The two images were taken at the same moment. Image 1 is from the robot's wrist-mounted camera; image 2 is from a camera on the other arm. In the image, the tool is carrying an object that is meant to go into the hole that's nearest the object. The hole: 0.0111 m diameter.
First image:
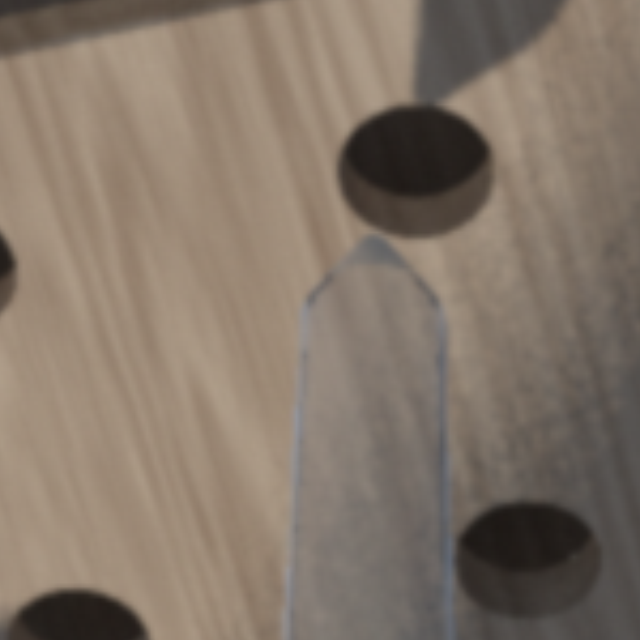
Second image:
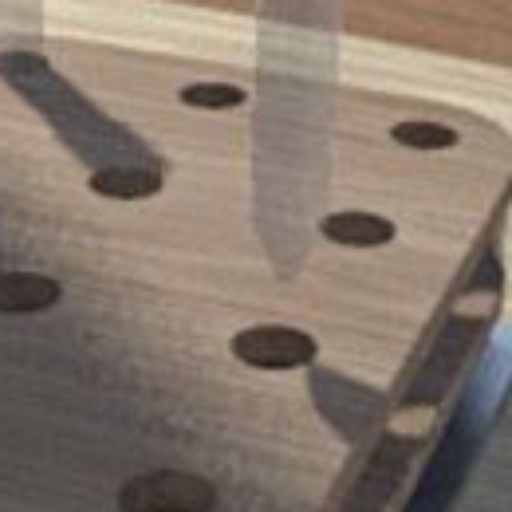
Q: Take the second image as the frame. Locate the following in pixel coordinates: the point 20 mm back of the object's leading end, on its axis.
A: (293, 129)
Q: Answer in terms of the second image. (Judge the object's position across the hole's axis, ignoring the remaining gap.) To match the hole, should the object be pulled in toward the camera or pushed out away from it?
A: Pulled in
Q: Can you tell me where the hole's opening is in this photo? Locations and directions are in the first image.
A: (416, 172)
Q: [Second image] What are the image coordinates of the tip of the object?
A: (285, 277)
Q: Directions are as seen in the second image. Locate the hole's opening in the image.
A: (274, 347)
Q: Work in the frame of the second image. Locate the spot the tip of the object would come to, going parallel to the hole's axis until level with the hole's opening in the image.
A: (282, 335)
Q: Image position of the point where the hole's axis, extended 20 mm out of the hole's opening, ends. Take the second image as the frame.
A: (281, 202)
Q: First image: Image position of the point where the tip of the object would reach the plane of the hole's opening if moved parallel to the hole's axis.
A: (374, 180)
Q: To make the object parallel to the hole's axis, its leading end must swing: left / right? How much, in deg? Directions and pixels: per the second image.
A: 0°
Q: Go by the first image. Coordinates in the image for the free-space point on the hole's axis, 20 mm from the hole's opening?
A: (418, 347)
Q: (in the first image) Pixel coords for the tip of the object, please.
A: (373, 249)
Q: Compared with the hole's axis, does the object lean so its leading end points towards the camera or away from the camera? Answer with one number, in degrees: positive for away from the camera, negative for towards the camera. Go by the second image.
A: 0
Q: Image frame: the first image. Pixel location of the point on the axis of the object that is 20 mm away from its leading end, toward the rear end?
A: (371, 440)
